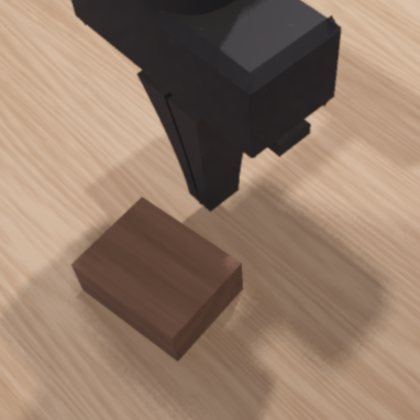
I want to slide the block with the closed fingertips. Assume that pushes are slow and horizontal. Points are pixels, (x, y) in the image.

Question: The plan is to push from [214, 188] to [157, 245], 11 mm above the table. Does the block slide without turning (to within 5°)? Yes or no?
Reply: No
